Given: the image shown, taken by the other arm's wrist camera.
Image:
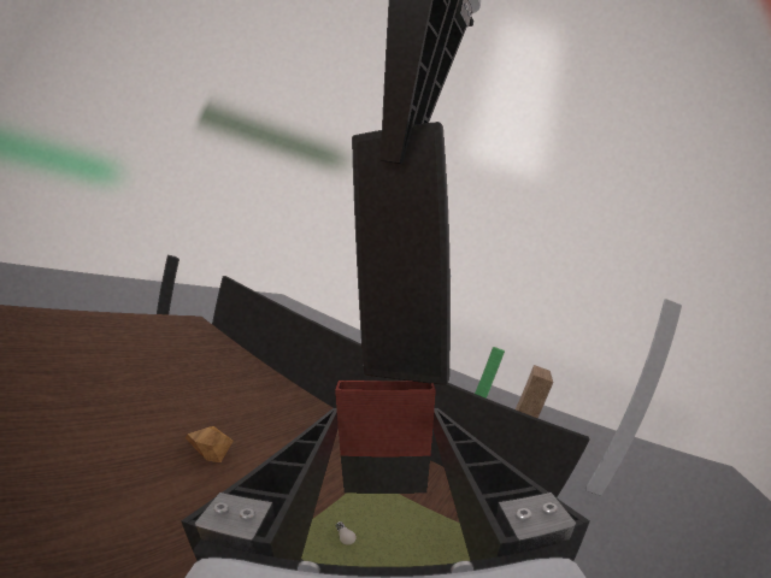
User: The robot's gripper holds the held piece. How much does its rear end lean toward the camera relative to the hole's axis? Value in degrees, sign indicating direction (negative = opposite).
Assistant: 0
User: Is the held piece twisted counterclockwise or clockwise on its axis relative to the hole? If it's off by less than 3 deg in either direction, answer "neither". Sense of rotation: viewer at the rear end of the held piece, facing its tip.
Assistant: Clockwise
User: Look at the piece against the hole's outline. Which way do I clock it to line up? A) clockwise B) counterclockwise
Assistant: B
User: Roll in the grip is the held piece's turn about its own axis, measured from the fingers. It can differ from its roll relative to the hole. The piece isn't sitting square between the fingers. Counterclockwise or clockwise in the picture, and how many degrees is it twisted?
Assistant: Counterclockwise, 6°
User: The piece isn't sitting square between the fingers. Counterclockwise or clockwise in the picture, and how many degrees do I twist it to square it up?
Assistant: Clockwise, 6°
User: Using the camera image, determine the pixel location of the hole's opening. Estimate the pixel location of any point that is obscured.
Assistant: [385, 385]
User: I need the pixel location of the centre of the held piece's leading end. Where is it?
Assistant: [405, 378]
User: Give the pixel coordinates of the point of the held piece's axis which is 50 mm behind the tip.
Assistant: [402, 290]
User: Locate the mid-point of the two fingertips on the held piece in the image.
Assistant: [396, 164]
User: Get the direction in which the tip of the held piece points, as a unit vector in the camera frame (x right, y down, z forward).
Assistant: [0.04, 0.99, 0.16]
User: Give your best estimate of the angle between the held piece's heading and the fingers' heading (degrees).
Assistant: 15 deg
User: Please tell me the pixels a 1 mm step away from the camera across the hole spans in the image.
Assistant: 0.8
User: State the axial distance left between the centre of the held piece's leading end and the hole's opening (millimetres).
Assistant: 4.3 mm
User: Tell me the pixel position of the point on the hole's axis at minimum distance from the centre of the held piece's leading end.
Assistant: [385, 379]
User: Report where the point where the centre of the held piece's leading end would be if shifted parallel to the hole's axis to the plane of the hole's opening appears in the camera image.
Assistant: [405, 385]
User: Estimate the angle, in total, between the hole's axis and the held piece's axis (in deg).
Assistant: 2 deg
